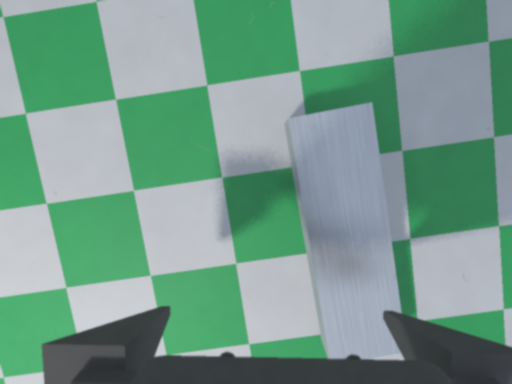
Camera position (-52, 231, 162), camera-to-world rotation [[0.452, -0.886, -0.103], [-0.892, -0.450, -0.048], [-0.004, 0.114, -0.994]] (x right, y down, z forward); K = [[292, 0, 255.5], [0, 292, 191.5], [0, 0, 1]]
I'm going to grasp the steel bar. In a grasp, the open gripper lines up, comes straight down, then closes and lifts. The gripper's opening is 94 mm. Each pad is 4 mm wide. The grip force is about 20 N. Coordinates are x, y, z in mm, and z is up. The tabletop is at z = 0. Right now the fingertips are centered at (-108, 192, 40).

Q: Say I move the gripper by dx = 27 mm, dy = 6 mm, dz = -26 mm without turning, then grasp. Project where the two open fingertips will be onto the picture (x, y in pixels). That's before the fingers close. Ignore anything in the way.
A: (197, 235) and (378, 238)

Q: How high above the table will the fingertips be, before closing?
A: 14 mm

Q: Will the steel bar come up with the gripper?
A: No
